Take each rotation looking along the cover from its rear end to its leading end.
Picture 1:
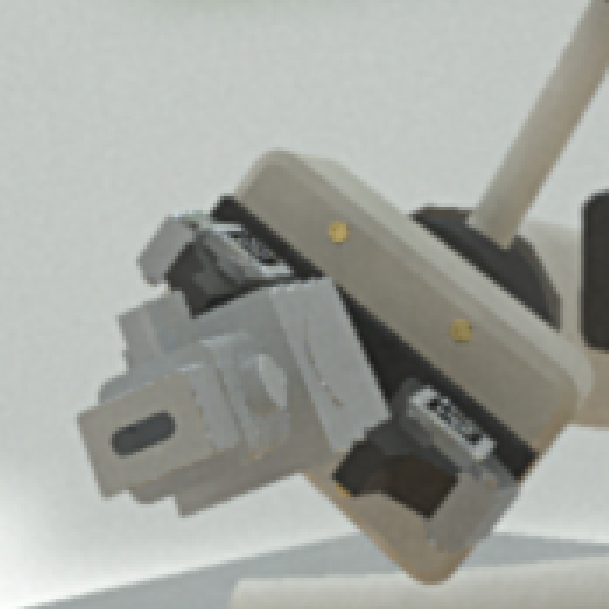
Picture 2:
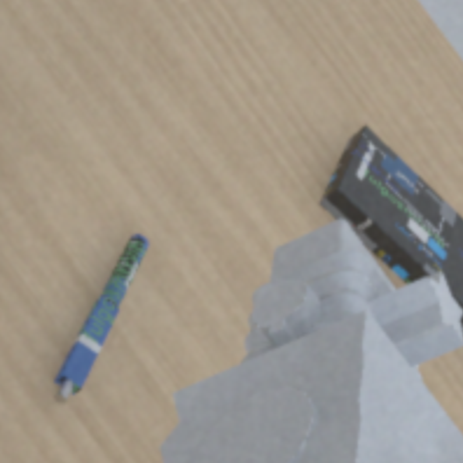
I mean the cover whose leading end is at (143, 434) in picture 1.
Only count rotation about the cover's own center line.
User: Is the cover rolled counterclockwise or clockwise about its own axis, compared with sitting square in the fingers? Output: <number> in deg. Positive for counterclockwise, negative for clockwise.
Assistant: 28.6

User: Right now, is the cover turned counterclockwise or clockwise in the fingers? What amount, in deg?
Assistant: 28.6° counterclockwise

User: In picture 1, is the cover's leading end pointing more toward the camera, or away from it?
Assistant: toward
